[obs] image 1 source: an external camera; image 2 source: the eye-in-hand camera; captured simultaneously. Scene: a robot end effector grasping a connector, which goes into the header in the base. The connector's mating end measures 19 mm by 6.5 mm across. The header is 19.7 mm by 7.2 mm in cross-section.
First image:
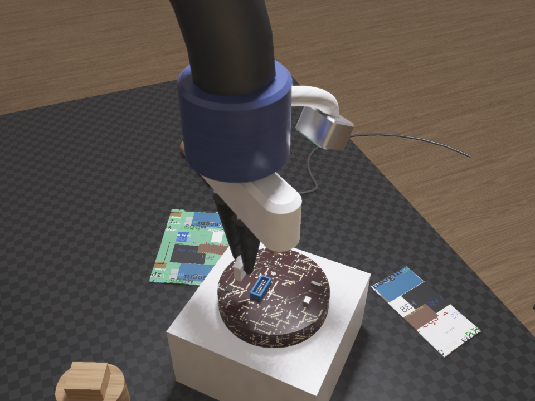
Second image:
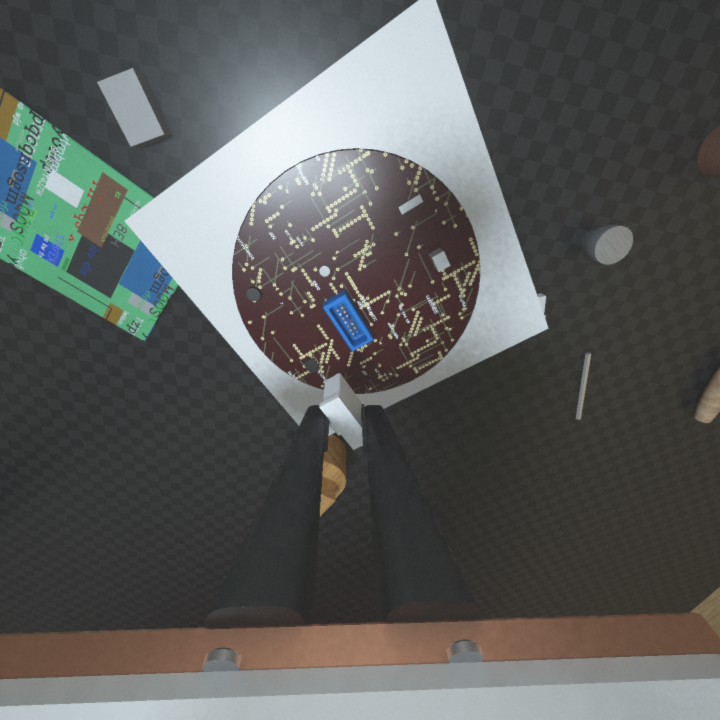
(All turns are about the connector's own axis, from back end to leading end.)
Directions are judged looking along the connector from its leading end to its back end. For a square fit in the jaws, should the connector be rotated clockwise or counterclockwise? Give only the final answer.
Counterclockwise
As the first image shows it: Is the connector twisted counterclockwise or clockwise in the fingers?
Counterclockwise
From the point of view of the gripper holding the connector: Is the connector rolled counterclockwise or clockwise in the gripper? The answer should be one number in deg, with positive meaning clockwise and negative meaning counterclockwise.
-31.6
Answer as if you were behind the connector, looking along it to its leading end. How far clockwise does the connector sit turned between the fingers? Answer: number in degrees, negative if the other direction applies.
-31.6
